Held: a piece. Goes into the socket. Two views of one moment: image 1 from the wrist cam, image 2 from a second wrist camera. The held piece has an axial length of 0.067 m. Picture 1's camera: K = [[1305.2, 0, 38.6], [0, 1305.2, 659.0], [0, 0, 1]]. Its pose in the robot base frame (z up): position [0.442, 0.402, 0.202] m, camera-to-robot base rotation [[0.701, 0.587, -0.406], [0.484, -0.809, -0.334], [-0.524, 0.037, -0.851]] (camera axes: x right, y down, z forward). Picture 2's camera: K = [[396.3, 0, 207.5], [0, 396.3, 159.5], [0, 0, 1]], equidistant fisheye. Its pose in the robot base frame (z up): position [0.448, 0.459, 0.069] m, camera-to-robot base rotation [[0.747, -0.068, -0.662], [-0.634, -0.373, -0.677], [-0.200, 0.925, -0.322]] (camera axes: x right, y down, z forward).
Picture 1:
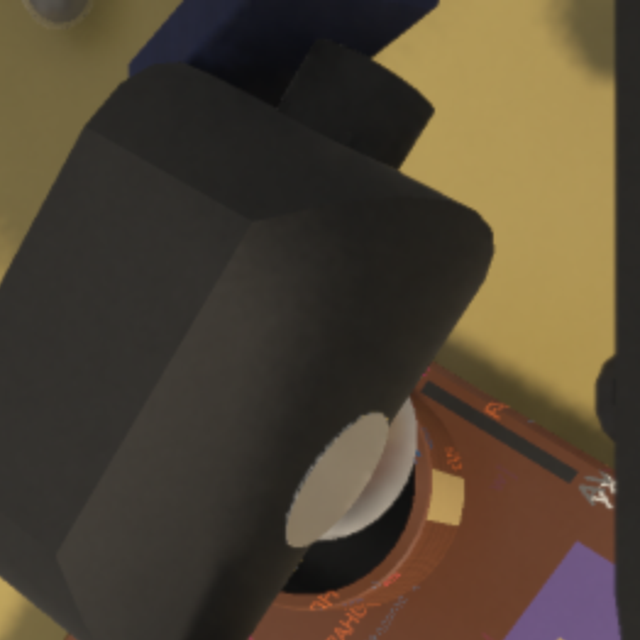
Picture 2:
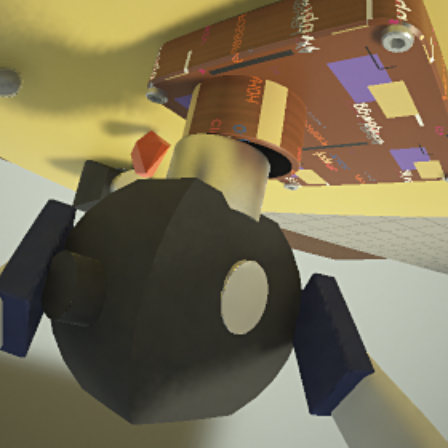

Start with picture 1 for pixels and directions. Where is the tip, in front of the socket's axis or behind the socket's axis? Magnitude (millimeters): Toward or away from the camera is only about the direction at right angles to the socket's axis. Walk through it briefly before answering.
Picture 1: tip at (323, 445), socket at (307, 486)
Picture 2: tip at (223, 154), socket at (239, 160)
Let g be the gap along the axis, d the offset away from picture 1's camera, and s the offset downward in picture 1
s ≈ -5.8 mm
In picture 1 it looks -0.8 mm out along the axis: 0.35 g + 0.93 d + 0.04 s = -0.8
In picture 2 it looks -0.7 mm out along the axis: 0.94 g + 0.28 d + 0.18 s = -0.7
Solving: g = 0.6 mm, d = -0.8 mm
Answer: in front, 0.8 mm
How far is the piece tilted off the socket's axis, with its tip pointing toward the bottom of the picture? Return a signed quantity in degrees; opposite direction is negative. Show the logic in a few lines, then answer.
Tip at (323, 445)
50 mm back along its center line: (154, 376)
If it were straight, that would be at (156, 394)
The difference has a component of 17.3 px toward the top of the picture
At about 10.11 px/mm, that's 17.3 / 10.11 = 1.7 mm
Its back end leans asin(1.7 / 50) = 2° that way, so its tip points toward the bottom of the picture
Answer: +2
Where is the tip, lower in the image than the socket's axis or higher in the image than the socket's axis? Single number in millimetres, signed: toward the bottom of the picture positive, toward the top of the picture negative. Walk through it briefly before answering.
Tip at (323, 445), socket at (307, 486)
Gap along the axis ≈ 0.6 mm
Pushed straight in, it lands at (324, 445)
Its miss has a component of 44.2 px toward the top of the picture
Scale that way ≈ 7.56 px/mm
Offset = 44.2 / 7.56 = 5.8 mm
Answer: -5.8
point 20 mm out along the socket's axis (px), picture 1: (250, 474)
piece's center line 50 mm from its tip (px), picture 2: (175, 342)
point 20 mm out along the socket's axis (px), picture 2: (225, 231)
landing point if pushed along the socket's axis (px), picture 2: (223, 152)
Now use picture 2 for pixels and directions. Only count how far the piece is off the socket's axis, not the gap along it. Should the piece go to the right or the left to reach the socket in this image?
The right
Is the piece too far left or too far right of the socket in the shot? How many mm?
Left, 4.6 mm
